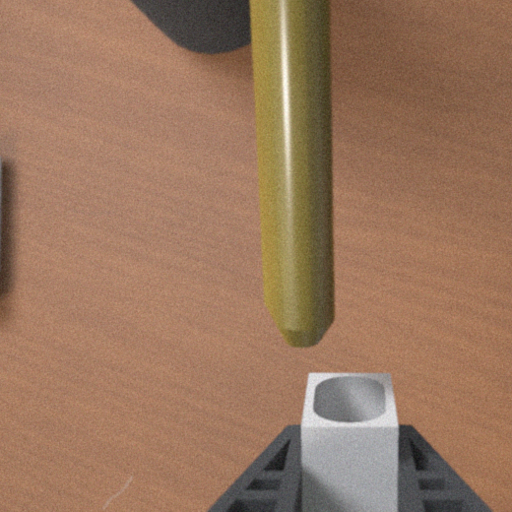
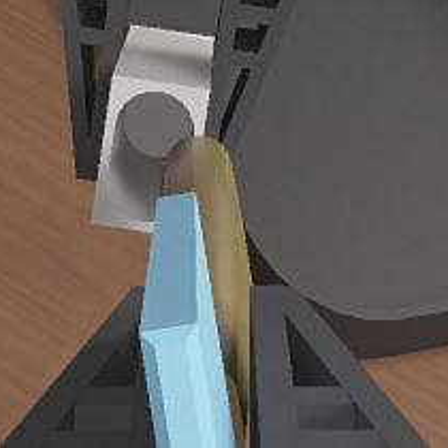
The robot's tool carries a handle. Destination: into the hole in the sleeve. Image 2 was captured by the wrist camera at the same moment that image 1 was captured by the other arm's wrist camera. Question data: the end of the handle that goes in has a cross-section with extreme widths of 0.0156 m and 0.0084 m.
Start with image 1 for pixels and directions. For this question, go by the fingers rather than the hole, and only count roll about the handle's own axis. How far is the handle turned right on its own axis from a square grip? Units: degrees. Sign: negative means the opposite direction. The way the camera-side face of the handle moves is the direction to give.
+9
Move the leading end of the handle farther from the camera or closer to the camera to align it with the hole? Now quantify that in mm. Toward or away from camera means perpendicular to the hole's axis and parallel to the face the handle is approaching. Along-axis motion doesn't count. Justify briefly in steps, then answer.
Image 1: leading end at (299, 334), hole at (349, 397)
Image 2: leading end at (202, 193), hole at (150, 156)
Let g be the gap along the axis, d the offset away from image 1's camera, and s the offset to the right in image 1
s ≈ -7.3 mm
In image 1 it looks 9.1 mm out along the axis: 0.93 g + 0.38 d + 0.01 s = 9.1
In image 2 it looks 3.1 mm out along the axis: 0.25 g + 0.96 d + 0.08 s = 3.1
Solving: g = 9.3 mm, d = 1.4 mm
So: 1.4 mm closer
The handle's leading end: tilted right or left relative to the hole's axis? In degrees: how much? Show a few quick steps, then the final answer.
Leading end at (299, 334)
30 mm back along its center line: (292, 128)
If it were straight, that would be at (296, 125)
The difference has a component of 2.7 px left
At about 7.39 px/mm, that's 2.7 / 7.39 = 0.4 mm
Its tail end leans asin(0.4 / 30) = 1° that way, so its leading end points right
So: 1 deg right
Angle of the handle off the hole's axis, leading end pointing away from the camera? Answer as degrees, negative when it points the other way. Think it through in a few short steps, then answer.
If it were straight, the handle would be seen about 72° from end-on
It's seen about 65° from end-on
Its tail end leans 72 - 65 = 7° closer to the camera, so its leading end points farther from the camera
So: +7
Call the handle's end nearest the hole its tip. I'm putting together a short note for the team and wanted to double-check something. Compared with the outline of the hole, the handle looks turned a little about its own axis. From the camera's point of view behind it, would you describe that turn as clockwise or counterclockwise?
Counterclockwise
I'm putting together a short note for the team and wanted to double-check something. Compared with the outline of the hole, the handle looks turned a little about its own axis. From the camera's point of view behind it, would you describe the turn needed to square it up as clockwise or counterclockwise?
Clockwise
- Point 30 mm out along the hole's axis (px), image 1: (349, 193)
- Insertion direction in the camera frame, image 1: [0.00, 0.98, 0.20]
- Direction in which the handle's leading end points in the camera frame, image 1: [0.01, 0.95, 0.32]
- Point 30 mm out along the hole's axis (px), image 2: (136, 222)
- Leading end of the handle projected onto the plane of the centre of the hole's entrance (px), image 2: (203, 174)
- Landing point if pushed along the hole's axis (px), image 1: (300, 394)
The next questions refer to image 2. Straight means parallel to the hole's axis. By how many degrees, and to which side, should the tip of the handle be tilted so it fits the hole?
2° to the right
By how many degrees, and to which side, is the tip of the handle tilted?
2° to the left
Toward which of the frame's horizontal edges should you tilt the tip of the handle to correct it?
Toward the top edge
